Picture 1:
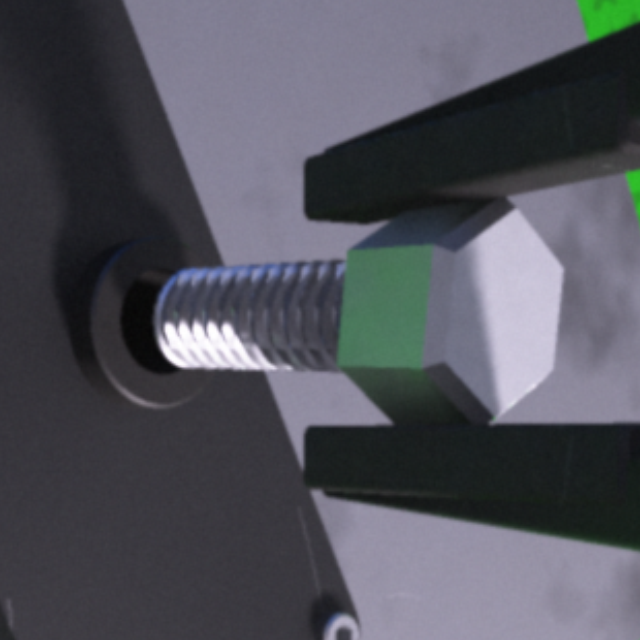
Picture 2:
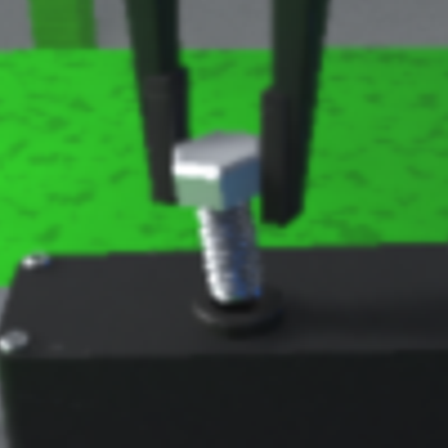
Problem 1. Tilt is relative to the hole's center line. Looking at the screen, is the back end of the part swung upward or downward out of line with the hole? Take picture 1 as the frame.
downward

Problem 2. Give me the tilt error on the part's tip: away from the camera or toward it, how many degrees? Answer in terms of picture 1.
Toward the camera, 4°

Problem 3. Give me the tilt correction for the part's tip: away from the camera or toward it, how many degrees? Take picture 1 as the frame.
Away from the camera, 4°

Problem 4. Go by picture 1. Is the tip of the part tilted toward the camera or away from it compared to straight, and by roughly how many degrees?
Toward the camera, 4°
